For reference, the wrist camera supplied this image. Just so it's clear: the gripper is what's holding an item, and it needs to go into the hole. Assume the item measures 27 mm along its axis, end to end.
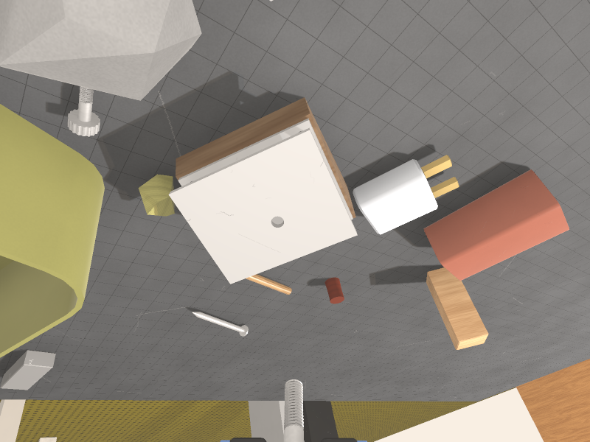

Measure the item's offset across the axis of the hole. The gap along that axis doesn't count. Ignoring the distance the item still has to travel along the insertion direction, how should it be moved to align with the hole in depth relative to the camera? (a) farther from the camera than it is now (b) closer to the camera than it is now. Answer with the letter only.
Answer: b

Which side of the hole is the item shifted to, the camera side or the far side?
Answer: The far side, 3.5 mm.

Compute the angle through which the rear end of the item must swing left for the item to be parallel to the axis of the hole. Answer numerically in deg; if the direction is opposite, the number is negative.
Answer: 0

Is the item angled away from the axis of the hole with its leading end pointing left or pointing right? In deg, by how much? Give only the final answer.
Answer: 0°

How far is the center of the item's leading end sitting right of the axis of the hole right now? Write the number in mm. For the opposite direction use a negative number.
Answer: +8.0
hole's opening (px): (277, 222)
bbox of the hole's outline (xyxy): [271, 216, 284, 227]
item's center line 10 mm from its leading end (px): (293, 418)
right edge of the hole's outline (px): (284, 222)
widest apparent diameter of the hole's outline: 13 px
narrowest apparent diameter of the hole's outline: 11 px
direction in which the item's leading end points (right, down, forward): [0.00, -0.48, 0.88]
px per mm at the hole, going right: 2.2
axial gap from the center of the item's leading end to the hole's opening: 84.6 mm
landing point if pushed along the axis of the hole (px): (294, 229)
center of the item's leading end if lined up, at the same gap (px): (264, 375)
